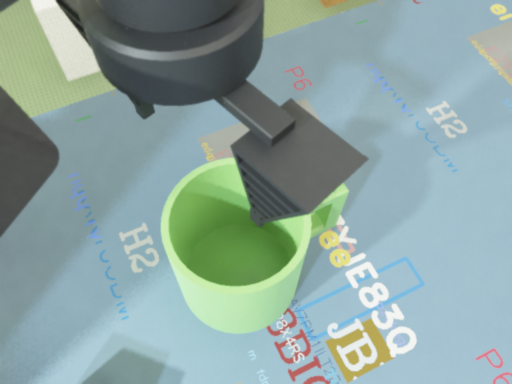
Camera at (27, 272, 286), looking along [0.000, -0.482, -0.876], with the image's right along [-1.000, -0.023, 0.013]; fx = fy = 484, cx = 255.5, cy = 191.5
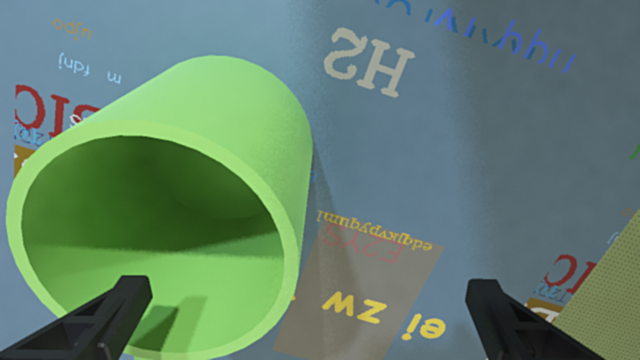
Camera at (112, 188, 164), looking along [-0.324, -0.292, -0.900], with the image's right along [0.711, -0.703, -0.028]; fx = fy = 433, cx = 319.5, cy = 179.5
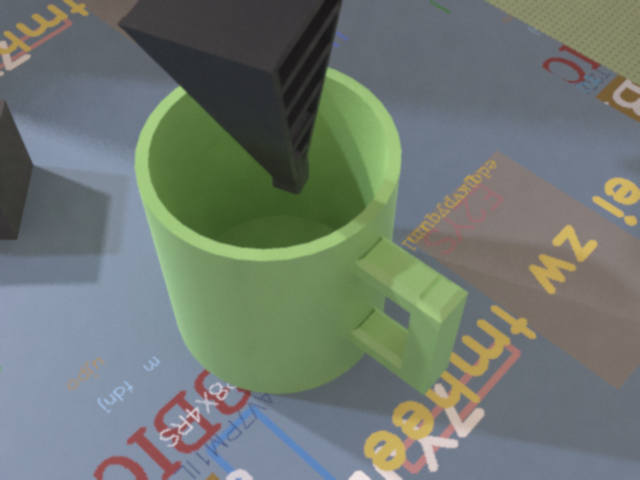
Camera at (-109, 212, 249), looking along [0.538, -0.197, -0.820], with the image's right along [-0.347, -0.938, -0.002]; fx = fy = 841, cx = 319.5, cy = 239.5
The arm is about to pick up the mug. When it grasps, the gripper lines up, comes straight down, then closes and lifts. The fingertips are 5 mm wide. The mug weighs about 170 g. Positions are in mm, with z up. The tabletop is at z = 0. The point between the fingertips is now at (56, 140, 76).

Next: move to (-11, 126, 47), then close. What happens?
A finger catches its edge, and pushes it aside.

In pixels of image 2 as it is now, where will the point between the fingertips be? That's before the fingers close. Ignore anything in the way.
(212, 353)

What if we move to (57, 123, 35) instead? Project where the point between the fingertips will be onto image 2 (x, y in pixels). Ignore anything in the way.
(348, 238)

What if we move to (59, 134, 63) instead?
(331, 266)

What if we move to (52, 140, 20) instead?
(307, 195)

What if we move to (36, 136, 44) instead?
(279, 266)
